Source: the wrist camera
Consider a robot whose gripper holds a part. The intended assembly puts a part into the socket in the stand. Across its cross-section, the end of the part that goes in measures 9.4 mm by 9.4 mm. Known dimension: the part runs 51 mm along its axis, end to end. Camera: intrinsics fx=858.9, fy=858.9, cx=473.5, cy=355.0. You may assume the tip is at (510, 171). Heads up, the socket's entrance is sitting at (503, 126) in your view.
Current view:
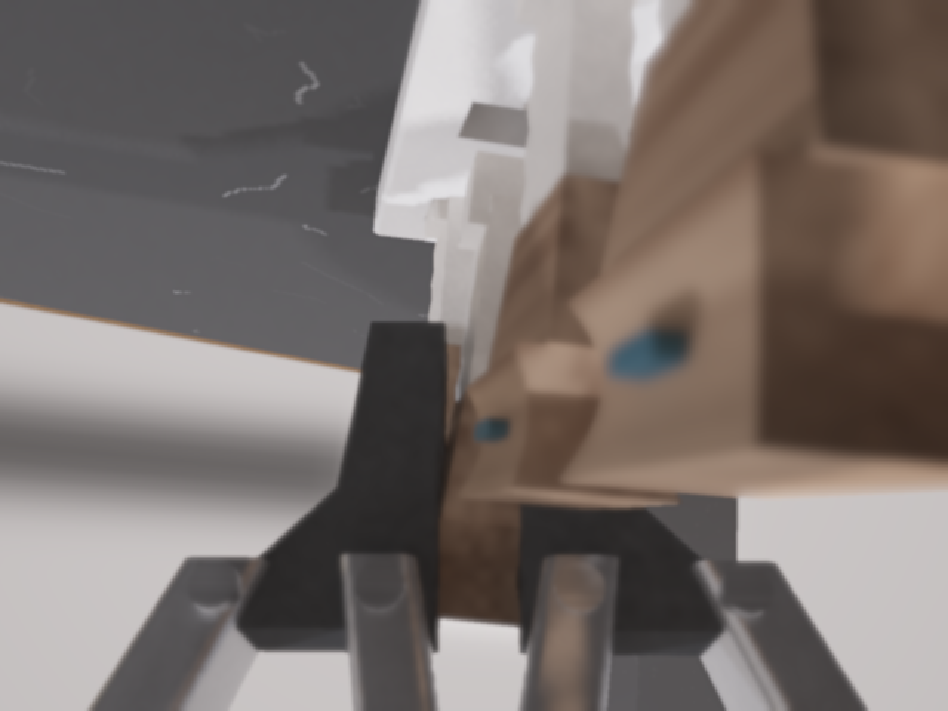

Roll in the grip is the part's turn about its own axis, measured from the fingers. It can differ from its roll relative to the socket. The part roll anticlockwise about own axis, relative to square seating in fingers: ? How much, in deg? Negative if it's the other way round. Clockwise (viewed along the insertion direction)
-8
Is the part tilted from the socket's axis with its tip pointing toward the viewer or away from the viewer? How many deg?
0 degrees
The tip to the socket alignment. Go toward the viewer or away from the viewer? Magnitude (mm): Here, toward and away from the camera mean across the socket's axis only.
0.5 mm toward
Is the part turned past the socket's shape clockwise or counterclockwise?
counterclockwise
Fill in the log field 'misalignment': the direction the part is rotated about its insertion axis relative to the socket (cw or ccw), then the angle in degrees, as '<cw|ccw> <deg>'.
ccw 3
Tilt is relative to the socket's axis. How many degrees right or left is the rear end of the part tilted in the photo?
3° left.
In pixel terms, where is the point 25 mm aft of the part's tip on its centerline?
(486, 376)
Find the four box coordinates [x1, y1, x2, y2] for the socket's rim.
[457, 100, 553, 149]
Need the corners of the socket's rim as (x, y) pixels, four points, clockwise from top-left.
(471, 100), (553, 114), (532, 149), (457, 137)
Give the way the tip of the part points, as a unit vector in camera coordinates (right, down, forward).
[0.12, -0.97, 0.20]
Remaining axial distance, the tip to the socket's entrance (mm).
5.6 mm
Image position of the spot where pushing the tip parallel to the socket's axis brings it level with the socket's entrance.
(513, 129)
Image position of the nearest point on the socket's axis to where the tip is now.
(500, 169)
